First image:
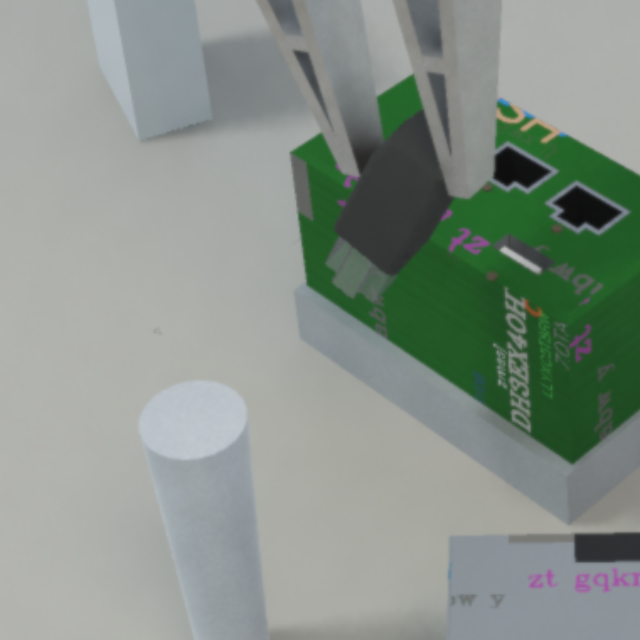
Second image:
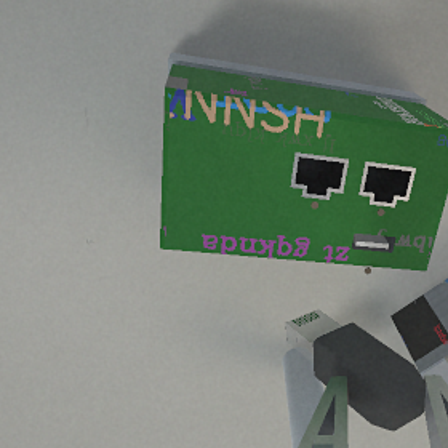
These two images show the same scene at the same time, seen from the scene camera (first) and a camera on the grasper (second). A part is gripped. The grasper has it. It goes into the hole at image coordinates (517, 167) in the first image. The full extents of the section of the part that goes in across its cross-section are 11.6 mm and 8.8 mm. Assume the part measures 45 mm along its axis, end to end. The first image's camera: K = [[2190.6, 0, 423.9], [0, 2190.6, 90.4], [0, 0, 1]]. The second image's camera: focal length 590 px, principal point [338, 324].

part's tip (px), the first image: [358, 273]
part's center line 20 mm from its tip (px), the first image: [389, 219]
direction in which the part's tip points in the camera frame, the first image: [-0.30, 0.55, 0.78]
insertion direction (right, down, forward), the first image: [0.06, 0.79, 0.61]
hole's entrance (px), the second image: [319, 173]
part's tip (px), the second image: [302, 324]
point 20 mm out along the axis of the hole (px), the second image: [333, 199]
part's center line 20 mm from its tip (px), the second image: [344, 357]
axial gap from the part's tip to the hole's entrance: 2.8 mm
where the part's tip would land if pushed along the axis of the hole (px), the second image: [300, 320]
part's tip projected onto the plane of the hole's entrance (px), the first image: [360, 284]
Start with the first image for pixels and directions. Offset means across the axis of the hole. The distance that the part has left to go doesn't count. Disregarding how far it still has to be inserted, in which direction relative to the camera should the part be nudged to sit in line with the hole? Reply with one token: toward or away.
away
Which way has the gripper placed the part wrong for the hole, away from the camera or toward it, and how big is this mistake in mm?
Toward the camera, 30.6 mm.
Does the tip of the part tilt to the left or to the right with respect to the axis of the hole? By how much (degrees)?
20° left
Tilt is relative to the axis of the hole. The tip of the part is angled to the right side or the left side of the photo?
It is angled to the left side.
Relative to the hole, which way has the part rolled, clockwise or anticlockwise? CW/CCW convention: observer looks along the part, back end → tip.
anticlockwise
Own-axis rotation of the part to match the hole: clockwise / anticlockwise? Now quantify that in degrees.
11° clockwise
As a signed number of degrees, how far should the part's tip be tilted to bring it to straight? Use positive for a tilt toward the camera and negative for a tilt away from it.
+19°
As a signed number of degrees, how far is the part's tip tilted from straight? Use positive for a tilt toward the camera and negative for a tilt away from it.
-19°
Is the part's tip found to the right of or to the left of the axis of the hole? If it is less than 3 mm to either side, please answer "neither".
left
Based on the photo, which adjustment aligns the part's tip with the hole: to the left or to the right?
right
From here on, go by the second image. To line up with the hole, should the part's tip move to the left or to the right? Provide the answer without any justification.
right
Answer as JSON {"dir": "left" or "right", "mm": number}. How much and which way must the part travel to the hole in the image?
{"dir": "right", "mm": 18.4}
